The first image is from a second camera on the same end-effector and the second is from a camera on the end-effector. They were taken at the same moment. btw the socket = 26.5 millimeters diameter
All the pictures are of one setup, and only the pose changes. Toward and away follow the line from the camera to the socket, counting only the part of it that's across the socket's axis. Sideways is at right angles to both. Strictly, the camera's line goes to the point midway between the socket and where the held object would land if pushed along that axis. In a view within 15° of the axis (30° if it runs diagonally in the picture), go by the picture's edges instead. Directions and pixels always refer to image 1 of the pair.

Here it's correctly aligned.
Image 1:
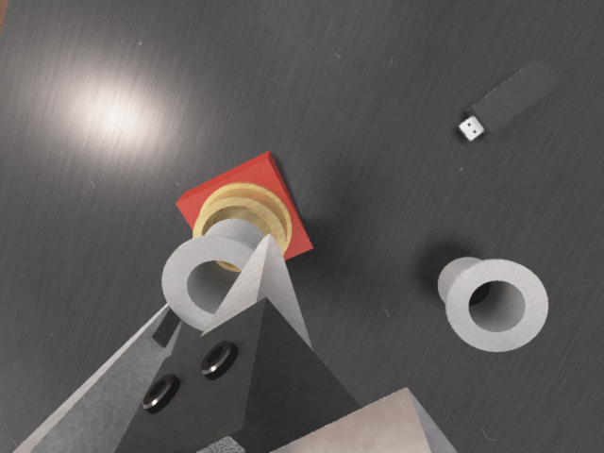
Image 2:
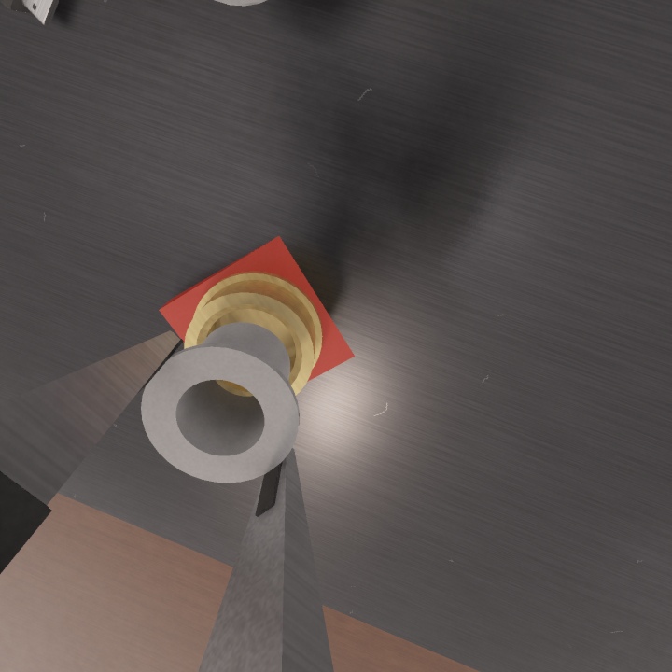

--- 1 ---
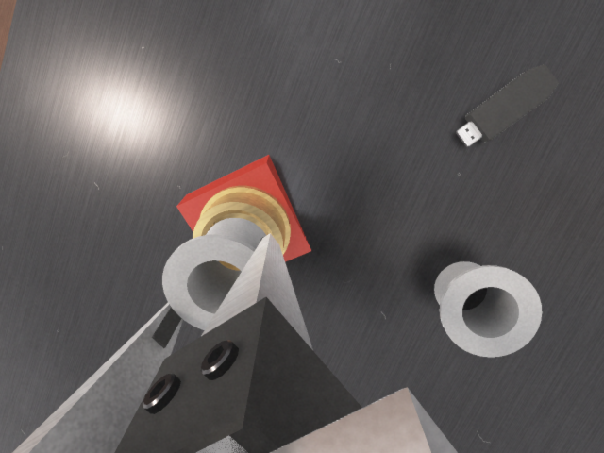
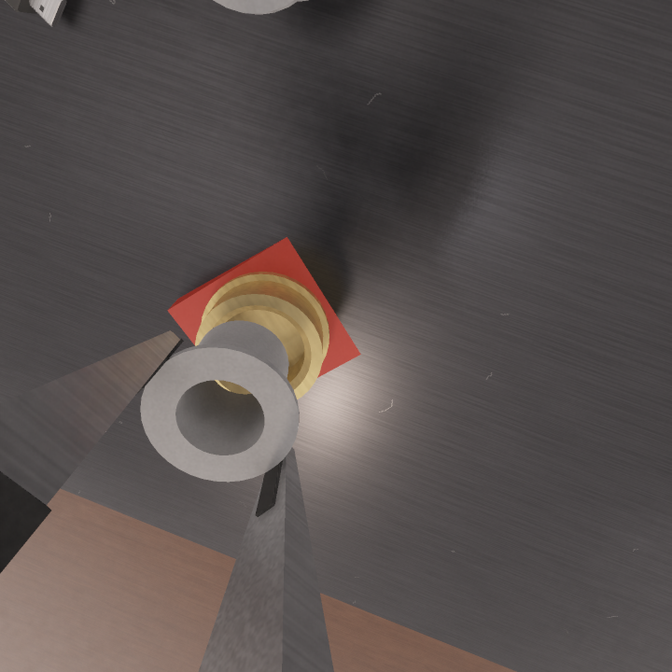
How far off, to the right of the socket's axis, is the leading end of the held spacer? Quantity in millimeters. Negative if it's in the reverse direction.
0
